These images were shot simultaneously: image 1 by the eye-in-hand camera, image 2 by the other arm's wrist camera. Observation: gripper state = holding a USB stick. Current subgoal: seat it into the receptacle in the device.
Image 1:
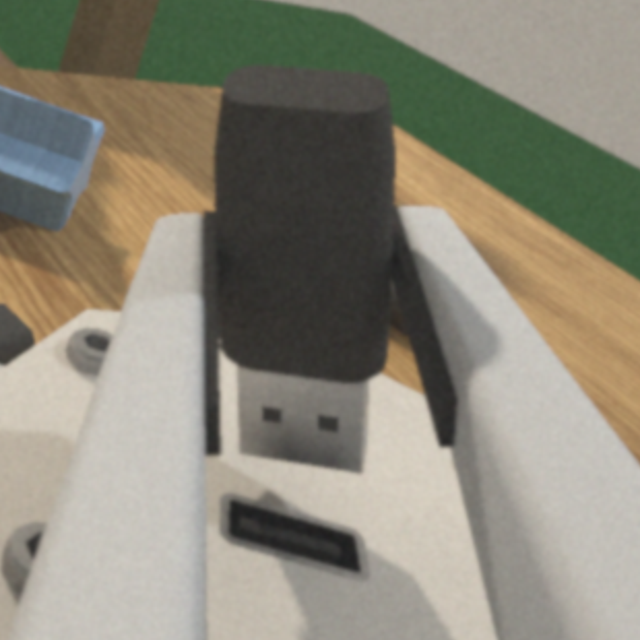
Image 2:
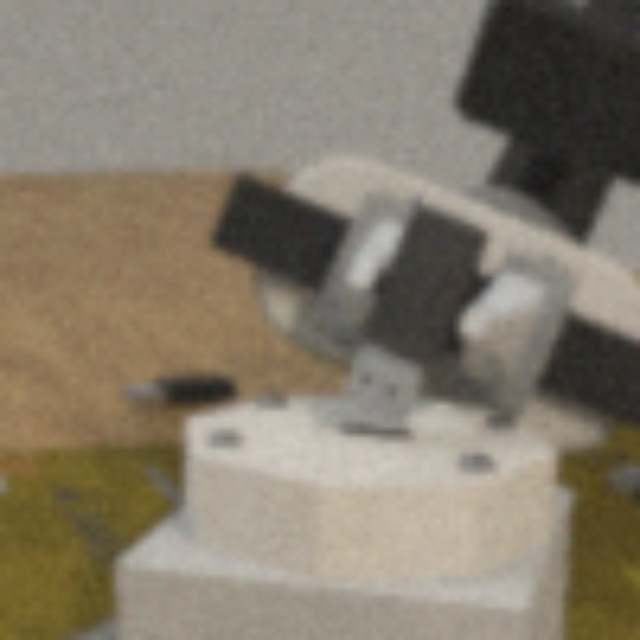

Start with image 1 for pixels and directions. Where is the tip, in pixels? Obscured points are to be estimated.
(303, 447)
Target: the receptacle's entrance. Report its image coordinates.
(293, 535)
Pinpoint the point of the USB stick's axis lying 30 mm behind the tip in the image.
(304, 179)
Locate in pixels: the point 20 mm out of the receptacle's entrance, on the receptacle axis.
(364, 344)
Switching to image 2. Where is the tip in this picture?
(371, 414)
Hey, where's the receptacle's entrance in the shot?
(376, 432)
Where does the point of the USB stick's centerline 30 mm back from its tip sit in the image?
(435, 262)
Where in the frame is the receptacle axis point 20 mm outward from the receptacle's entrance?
(380, 326)
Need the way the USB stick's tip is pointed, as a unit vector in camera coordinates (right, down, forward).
[-0.39, 0.92, 0.07]
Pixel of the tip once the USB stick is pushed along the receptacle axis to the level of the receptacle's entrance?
(370, 439)
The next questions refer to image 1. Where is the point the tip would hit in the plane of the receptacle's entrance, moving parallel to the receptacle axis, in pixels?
(288, 490)
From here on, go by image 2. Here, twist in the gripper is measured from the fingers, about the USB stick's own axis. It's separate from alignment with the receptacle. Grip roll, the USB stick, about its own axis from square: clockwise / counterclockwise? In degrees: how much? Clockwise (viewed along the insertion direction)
Clockwise, 14°
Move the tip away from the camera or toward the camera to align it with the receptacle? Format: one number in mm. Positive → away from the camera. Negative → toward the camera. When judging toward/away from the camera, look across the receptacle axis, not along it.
6.1
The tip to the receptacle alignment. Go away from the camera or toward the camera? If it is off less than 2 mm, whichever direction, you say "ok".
Away
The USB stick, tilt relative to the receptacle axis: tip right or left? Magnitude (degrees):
Left, 20°
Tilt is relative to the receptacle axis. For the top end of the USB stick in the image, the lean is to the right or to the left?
right
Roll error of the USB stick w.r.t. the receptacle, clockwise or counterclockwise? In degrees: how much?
Clockwise, 11°
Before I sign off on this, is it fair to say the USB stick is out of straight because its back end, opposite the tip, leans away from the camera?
Yes
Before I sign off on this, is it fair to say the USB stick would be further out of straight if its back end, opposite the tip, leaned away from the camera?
Yes
